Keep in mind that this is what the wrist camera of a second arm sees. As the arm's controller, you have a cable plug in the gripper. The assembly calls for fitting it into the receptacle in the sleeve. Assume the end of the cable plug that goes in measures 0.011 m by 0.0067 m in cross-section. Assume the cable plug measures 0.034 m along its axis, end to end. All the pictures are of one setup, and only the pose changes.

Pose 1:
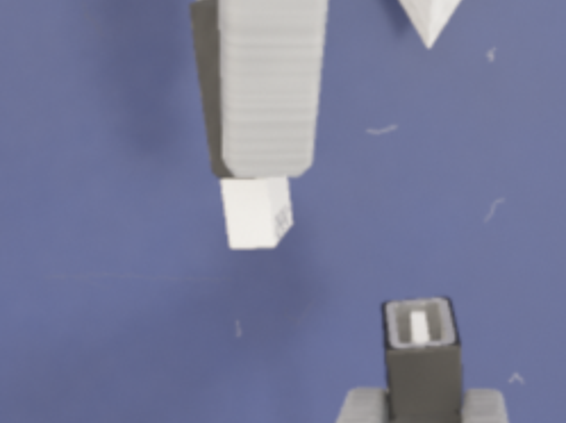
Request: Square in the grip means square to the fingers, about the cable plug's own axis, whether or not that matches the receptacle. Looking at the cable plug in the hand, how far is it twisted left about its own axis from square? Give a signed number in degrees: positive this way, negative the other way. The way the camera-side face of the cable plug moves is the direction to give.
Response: 24
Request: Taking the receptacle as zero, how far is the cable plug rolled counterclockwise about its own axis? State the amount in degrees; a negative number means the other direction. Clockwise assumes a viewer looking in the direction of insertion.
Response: -12
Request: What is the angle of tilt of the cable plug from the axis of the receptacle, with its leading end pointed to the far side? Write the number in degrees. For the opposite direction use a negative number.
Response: -8
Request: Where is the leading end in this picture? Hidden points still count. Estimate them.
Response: [262, 236]
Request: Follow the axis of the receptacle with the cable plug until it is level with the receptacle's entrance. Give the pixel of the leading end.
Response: [271, 307]

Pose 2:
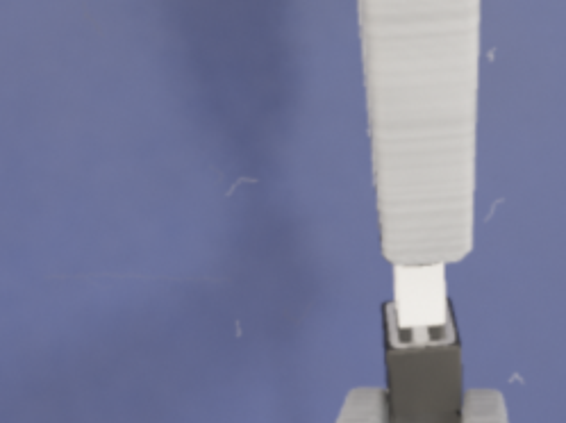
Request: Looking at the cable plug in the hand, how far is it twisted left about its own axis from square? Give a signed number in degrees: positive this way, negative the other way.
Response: 0
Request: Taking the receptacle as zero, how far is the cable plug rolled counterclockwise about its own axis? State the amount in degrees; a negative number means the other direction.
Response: 0
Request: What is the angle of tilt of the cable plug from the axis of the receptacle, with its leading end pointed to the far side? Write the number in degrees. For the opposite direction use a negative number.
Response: 0
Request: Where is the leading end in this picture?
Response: [419, 307]
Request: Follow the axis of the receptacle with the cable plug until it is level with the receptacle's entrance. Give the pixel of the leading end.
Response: [419, 322]

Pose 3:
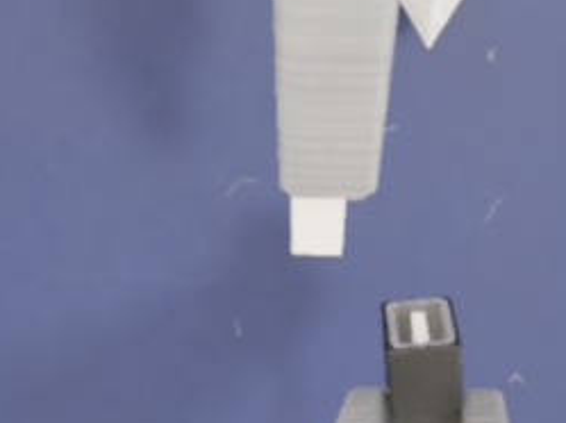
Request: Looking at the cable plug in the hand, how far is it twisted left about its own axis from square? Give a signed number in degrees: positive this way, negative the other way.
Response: 0
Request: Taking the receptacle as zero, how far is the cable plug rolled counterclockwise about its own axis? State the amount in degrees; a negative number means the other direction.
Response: 0
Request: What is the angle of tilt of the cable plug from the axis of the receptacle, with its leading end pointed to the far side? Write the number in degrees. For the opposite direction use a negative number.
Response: 8
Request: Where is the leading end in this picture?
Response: [315, 232]
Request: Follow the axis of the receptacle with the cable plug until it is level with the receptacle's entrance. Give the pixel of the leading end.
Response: [327, 344]

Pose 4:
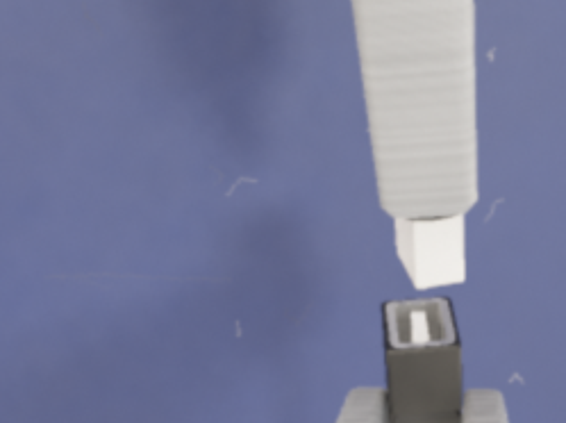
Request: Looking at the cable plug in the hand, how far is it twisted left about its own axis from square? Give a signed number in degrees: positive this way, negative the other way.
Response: -16
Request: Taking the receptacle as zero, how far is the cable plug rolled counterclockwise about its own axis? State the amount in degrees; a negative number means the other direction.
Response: 10
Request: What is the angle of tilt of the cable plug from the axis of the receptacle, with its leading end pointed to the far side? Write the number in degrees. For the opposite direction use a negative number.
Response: 2
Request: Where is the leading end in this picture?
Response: [429, 266]
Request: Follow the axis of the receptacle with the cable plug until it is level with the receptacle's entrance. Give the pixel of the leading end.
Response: [432, 344]

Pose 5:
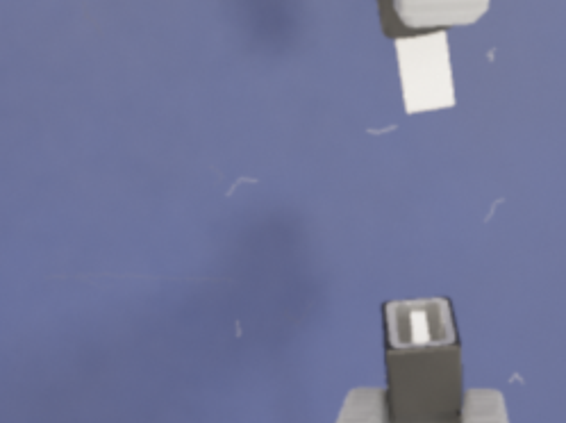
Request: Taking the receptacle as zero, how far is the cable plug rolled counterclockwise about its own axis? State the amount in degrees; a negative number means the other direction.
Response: -3
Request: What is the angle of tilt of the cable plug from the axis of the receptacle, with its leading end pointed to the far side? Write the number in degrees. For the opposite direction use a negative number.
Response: -1
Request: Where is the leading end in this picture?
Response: [429, 97]
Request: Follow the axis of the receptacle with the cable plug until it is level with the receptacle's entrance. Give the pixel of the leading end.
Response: [434, 277]

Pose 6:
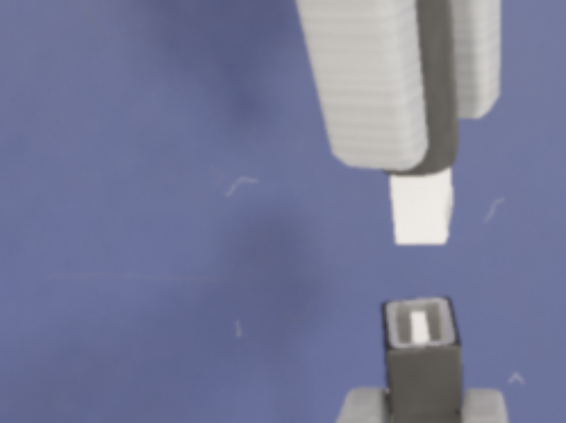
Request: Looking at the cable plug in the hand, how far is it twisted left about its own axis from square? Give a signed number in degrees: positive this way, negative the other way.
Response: -22
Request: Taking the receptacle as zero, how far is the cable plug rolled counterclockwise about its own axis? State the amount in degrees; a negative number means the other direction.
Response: -11
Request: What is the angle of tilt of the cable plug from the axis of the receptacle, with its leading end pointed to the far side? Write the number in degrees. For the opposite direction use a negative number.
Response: 1
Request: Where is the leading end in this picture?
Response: [425, 225]
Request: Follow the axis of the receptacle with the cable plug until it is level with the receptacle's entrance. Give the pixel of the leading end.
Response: [428, 327]

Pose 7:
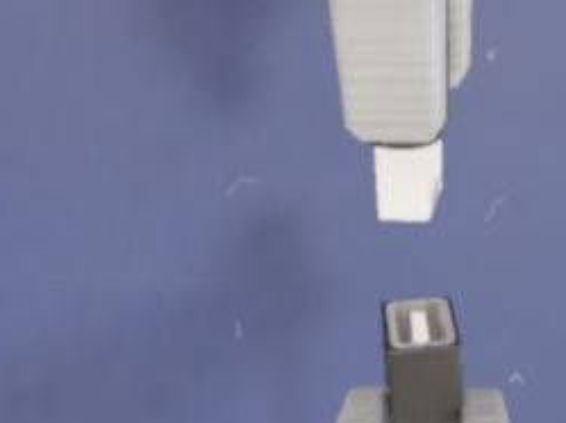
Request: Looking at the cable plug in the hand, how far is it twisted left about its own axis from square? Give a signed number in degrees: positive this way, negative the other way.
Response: 0
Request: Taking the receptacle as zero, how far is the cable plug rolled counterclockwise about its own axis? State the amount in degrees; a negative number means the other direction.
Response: -15
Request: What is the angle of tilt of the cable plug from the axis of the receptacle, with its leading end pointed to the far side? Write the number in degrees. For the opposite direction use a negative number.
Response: 0
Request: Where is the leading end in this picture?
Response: [411, 203]
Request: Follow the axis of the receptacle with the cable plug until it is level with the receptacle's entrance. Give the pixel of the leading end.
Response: [417, 335]

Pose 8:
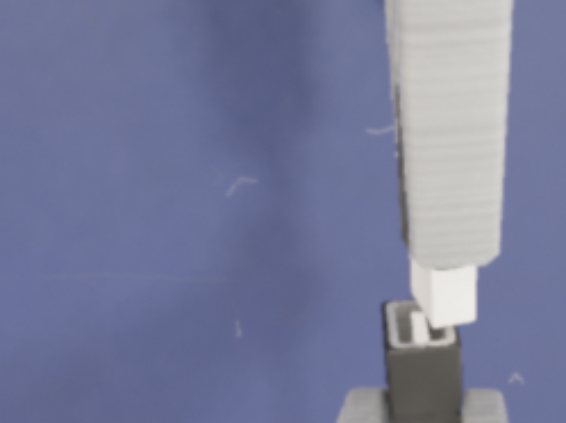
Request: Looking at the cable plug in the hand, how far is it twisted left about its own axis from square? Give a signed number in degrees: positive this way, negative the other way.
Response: -12
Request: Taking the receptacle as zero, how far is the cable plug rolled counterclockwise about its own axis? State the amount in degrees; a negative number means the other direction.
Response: 12
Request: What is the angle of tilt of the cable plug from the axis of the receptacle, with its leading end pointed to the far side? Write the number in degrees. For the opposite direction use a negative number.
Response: 3
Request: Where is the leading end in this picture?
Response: [443, 306]
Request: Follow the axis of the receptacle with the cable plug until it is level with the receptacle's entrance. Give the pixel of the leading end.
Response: [443, 312]
